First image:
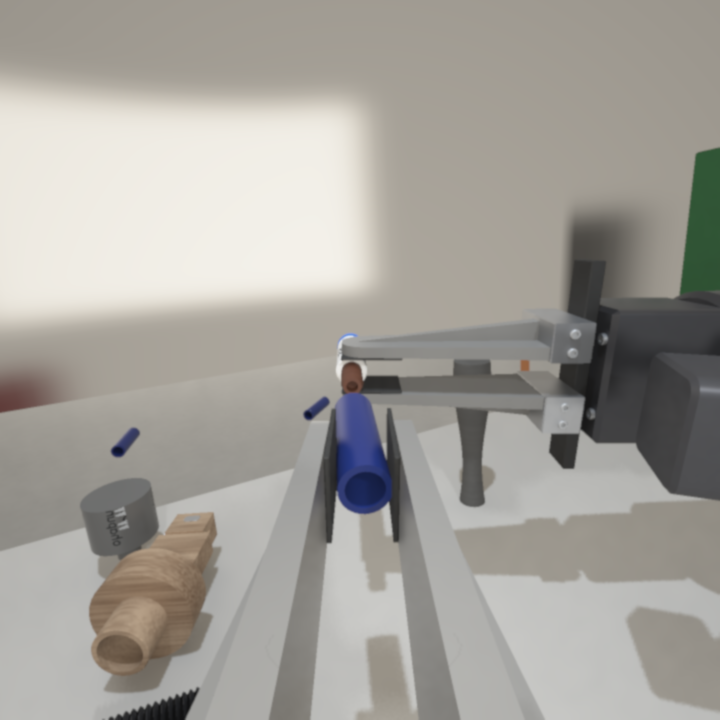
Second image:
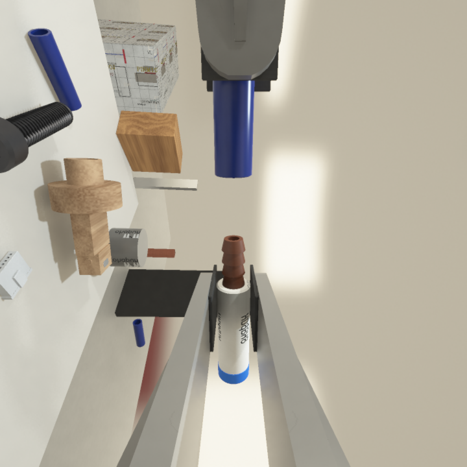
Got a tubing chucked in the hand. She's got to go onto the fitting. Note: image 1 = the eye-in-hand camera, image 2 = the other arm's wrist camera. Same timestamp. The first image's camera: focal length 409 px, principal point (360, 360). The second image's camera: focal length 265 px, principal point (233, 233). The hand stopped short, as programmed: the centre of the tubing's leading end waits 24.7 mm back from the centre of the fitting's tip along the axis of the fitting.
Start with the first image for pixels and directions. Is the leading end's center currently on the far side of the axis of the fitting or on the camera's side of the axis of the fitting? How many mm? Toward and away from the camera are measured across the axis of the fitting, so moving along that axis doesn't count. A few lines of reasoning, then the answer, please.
The first image: leading end at (353, 410), fitting at (352, 386)
The second image: leading end at (233, 175), fitting at (233, 238)
Let g be the gap along the axis, d the offset away from the first image's camera, and s the offset to the right in the first image
s ≈ 0.0 mm
In the first image it looks 8.5 mm out along the axis: 0.34 g + 0.94 d = 8.5
In the second image it looks 23.2 mm out along the axis: 0.94 g - 0.01 d - 0.34 s = 23.2
Solving: g = 24.7 mm, d = 0.1 mm
=> 0.1 mm to the far side

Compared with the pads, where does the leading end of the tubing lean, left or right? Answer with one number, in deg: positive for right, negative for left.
-4

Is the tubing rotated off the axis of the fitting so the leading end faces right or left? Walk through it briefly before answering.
Leading end at (353, 410)
30 mm back along its center line: (359, 452)
If it were straight, that would be at (355, 452)
The difference has a component of 4.6 px right
At about 3.52 px/mm, that's 4.6 / 3.52 = 1.3 mm
Its back end leans asin(1.3 / 30) = 2° that way, so its leading end points left
=> left

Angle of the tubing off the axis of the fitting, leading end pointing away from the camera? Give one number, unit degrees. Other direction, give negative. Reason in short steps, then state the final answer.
If it were straight, the tubing would be seen about 23° from end-on
It's seen about 23° from end-on
Its back end leans 23 - 23 = 0°
=> 0
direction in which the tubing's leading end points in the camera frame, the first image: [-0.08, -0.28, 0.96]
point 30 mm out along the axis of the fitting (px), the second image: (233, 160)
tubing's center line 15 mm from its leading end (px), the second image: (233, 131)
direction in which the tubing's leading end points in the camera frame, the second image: [0.00, 0.93, 0.37]
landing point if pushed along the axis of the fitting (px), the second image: (233, 238)
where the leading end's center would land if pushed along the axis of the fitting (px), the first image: (352, 386)
